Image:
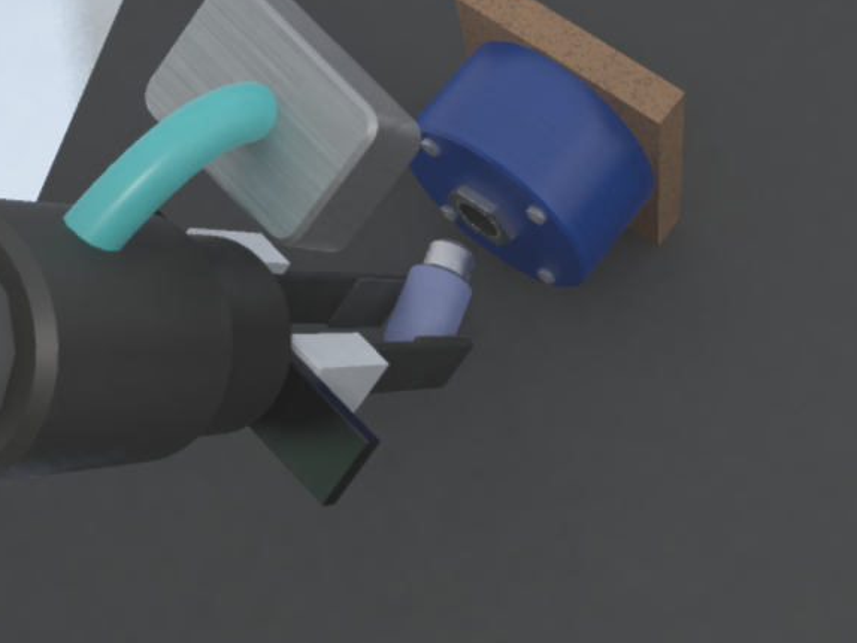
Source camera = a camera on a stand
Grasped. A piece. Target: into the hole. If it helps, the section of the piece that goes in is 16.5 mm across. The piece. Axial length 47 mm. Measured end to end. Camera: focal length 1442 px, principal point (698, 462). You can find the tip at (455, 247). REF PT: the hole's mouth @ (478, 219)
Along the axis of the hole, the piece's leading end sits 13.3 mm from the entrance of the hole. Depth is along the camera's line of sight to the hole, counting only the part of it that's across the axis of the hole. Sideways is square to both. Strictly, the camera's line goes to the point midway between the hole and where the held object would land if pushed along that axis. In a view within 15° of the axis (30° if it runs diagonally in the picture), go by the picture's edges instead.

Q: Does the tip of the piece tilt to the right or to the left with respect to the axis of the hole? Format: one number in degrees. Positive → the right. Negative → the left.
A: -15.8
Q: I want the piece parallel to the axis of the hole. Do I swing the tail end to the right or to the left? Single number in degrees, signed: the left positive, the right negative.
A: 15.8
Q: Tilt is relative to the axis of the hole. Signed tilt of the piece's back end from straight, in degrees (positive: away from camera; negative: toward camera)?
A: -7.5°
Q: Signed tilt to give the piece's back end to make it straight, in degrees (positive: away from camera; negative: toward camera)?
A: +7.5°
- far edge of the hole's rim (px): (473, 225)
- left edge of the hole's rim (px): (459, 204)
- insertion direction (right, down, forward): [0.56, -0.78, 0.27]
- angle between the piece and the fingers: 60.7 degrees
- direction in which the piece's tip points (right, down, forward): [0.29, -0.90, 0.32]
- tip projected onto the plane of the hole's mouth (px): (478, 219)
